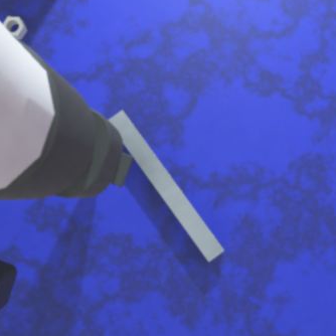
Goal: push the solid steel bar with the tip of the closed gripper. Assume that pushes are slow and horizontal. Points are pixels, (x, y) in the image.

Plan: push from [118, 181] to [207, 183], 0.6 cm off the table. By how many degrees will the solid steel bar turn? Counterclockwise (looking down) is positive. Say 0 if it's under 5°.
-31
